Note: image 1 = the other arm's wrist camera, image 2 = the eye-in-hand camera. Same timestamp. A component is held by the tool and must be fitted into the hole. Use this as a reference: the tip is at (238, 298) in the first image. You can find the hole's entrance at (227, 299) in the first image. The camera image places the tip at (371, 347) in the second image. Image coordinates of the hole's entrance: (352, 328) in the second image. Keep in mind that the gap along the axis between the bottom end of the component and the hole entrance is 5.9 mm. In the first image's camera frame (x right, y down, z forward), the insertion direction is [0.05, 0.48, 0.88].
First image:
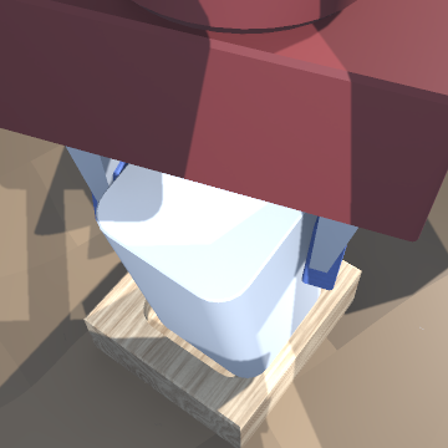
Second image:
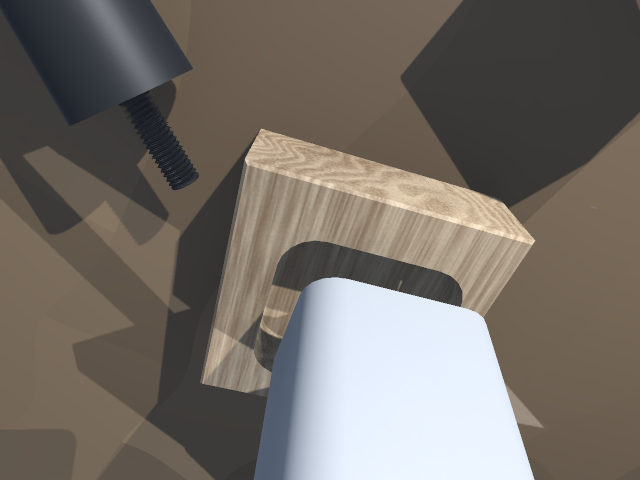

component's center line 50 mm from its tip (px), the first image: (221, 242)
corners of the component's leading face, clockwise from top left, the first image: (225, 218), (328, 282), (252, 386), (150, 314)
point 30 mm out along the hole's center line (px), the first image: (225, 257)
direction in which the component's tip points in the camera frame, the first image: [0.15, 0.34, 0.93]
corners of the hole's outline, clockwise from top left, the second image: (286, 231), (477, 281), (401, 401), (247, 368)
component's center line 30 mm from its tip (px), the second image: (376, 466)
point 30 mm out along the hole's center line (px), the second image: (358, 425)
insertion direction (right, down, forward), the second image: [0.02, -0.52, 0.85]
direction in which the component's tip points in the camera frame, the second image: [0.06, -0.66, 0.75]
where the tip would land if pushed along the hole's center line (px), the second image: (369, 331)
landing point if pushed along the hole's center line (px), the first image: (238, 306)
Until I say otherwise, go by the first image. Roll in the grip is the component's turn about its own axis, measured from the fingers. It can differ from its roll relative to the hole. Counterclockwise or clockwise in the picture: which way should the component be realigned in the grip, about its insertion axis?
counterclockwise
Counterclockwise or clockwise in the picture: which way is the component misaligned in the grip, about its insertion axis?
clockwise
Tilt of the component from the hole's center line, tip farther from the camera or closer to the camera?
farther
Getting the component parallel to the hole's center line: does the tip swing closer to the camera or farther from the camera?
closer
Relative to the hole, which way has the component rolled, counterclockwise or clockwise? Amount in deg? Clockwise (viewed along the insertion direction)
clockwise, 1°
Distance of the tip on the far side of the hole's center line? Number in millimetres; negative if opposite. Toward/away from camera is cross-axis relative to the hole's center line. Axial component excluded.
-2.9
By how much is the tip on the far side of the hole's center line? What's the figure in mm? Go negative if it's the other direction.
-2.9
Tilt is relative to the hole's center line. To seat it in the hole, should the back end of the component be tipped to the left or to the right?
right
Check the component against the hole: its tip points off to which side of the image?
Right
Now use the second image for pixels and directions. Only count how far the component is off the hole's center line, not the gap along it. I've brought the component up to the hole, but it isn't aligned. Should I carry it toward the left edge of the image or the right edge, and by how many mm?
The left edge, 4.7 mm
